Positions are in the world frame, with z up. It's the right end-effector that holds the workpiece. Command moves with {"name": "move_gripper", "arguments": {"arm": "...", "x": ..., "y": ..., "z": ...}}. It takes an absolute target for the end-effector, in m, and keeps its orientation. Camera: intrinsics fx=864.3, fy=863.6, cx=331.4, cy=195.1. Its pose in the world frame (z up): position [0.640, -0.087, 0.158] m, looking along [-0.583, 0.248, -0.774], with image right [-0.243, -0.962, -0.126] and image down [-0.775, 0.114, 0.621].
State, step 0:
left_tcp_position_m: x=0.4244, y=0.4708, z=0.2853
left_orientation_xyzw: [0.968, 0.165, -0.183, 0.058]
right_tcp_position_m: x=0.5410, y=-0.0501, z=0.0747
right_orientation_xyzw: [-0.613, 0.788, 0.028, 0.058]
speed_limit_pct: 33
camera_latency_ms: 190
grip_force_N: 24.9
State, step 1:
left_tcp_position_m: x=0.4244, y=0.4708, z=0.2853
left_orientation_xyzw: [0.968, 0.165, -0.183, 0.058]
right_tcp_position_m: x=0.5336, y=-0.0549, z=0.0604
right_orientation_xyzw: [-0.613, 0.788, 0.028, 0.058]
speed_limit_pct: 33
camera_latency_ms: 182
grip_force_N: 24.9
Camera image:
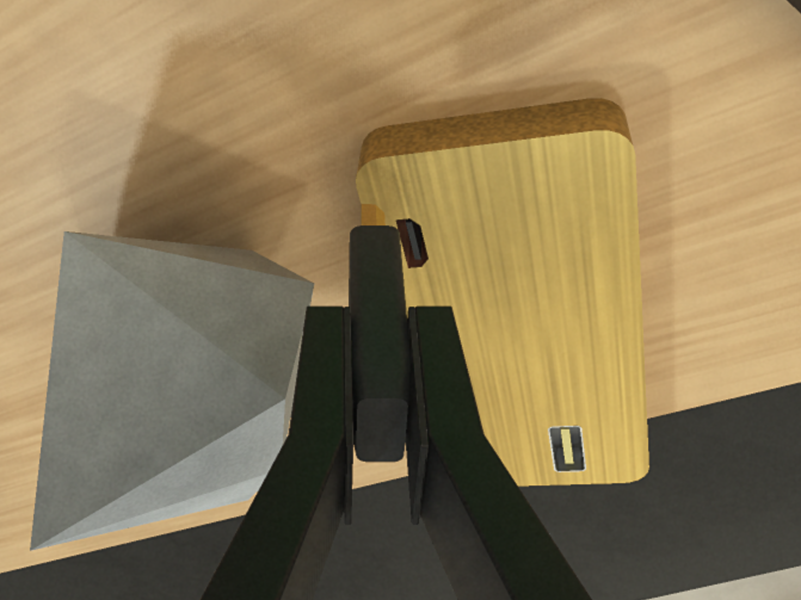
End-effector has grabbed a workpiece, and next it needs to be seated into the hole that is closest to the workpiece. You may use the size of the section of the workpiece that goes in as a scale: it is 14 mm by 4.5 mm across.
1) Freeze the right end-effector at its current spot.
{"name": "move_gripper", "arguments": {"arm": "right", "x": 0.5336, "y": -0.0549, "z": 0.0604}}
